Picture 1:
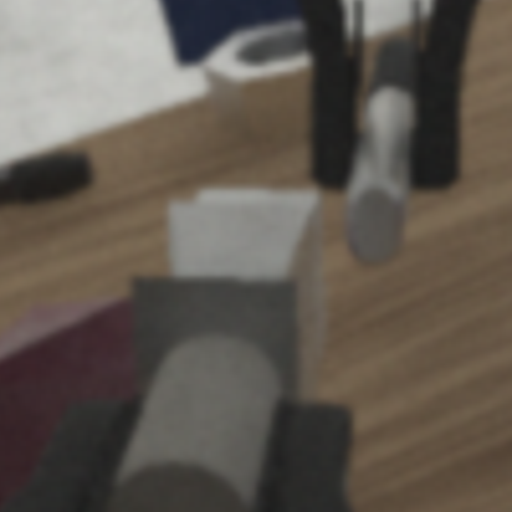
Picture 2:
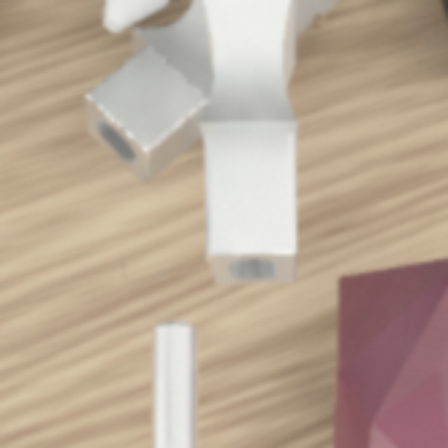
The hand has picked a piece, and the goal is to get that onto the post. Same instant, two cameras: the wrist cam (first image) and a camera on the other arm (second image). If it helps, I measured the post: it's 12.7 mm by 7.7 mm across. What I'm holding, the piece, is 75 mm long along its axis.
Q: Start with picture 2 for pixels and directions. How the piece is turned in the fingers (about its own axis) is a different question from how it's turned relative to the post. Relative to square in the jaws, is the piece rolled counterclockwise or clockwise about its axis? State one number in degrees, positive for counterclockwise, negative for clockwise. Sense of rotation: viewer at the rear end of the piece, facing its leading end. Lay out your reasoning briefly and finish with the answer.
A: Across its leading end, its midline runs from [210, 270] to [296, 269]
Square in the fingers, that would run from [210, 270] to [296, 269]
So it's rolled about 0°
So: 0

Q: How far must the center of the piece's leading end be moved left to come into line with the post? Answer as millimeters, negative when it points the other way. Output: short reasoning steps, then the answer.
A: Leading end at [253, 270], post at [176, 326]
Gap along the axis ≈ 11.0 mm
Pushed straight on, it lands at [253, 329]
Its miss has a component of 77.5 px right
Scale that way ≈ 5.47 px/mm
Offset = 77.5 / 5.47 = 14.2 mm
So: +14.2

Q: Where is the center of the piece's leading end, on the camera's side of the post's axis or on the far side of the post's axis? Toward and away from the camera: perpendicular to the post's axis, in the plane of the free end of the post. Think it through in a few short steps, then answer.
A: Picture 2: leading end at [253, 270], post at [176, 326]
Picture 1: leading end at [261, 268], post at [374, 224]
Let g be the gap along the axis, d the offset away from picture 2's camera, and s the offset to the right in picture 2
s ≈ 14.2 mm
In picture 2 it looks 10.7 mm out along the axis: 0.98 g - 0.19 d + 0.01 s = 10.7
In picture 1 it looks 7.8 mm out along the axis: 0.3 g + 0.93 d + 0.22 s = 7.8
Solving: g = 11.1 mm, d = 1.5 mm
So: Far side

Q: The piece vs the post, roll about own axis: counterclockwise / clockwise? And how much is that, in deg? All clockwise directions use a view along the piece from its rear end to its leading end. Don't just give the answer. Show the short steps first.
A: Across its leading end, its midline runs from [210, 270] to [296, 269]
Matched to the post, that would run from [210, 270] to [296, 269]
So it's rolled about 0°
So: 0°

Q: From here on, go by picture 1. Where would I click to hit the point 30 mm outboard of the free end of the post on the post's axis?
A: [363, 300]

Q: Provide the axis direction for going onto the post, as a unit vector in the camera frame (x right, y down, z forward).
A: [0.03, -0.37, 0.93]

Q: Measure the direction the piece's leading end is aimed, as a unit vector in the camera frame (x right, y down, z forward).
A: [0.01, -0.38, 0.92]

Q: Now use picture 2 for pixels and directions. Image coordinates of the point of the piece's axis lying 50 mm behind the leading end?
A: [250, 7]

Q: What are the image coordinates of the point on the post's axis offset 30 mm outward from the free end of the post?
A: [176, 163]

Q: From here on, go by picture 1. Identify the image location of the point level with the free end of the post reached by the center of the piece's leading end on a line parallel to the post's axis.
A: [270, 242]
